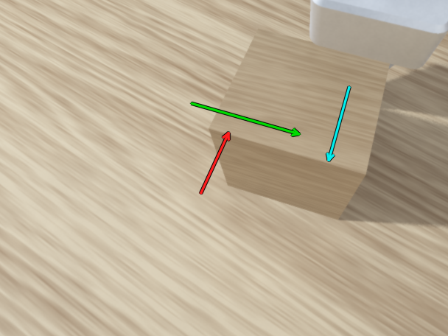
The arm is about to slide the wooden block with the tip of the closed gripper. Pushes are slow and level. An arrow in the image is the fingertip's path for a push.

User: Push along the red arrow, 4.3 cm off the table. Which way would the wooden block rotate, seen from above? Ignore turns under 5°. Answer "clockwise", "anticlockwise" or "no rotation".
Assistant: clockwise
